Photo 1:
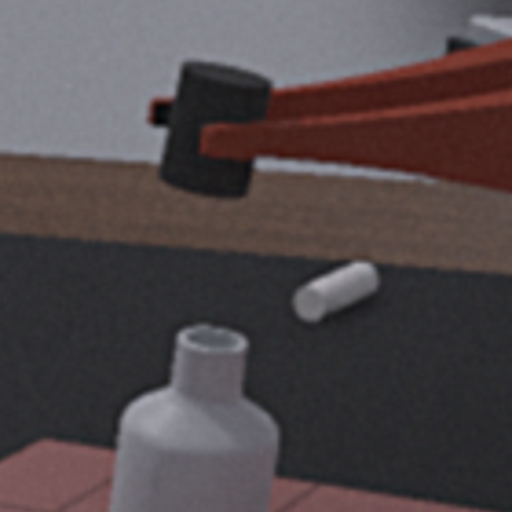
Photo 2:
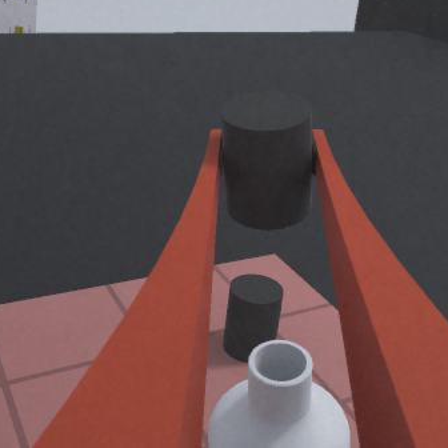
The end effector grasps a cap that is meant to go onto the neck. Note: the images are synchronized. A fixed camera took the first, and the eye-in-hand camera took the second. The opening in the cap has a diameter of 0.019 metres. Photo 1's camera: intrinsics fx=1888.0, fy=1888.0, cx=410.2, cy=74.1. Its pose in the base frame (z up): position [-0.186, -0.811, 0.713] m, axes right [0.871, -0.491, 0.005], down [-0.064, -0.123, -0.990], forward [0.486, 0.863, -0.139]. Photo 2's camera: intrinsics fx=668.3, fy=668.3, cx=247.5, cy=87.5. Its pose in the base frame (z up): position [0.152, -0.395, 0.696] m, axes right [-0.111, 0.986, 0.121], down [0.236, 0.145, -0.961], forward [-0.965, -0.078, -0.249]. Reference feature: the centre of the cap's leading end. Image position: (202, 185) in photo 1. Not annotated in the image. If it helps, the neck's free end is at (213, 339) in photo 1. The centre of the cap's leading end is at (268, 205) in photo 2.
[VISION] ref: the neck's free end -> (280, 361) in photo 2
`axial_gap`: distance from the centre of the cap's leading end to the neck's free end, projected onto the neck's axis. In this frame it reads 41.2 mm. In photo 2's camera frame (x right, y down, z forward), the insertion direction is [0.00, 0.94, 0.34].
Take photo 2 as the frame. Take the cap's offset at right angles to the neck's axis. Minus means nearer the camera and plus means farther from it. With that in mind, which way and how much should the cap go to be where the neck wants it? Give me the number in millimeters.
-10.8 mm

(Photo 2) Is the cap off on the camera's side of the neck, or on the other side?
the other side

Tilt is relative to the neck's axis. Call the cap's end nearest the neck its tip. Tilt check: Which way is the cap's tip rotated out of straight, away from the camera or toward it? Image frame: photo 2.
The tip is rotated 4° away from the camera.

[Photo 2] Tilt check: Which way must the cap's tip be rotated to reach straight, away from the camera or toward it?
The tip must be rotated 4° toward the camera.

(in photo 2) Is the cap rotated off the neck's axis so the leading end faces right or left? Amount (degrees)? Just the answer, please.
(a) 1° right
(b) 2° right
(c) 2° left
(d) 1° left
b

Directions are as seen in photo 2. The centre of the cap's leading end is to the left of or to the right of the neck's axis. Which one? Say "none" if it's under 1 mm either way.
left

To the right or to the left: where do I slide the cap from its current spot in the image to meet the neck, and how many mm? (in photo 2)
To the right, 3.7 mm

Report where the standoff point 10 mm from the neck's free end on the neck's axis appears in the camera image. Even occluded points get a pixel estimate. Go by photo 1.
(218, 301)

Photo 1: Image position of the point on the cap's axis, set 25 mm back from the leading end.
(225, 85)

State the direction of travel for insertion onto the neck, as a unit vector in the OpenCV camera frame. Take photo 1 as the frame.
[-0.15, 0.97, 0.18]

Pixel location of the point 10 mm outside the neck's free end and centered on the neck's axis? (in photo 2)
(280, 330)

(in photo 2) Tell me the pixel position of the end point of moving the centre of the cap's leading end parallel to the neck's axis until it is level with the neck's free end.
(267, 333)

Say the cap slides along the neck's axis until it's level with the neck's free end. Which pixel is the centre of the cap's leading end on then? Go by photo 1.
(180, 346)

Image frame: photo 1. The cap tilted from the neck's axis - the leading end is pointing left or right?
left

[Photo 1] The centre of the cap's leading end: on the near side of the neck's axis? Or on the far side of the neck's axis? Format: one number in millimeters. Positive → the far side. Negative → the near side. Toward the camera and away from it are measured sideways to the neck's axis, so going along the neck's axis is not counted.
-8.5
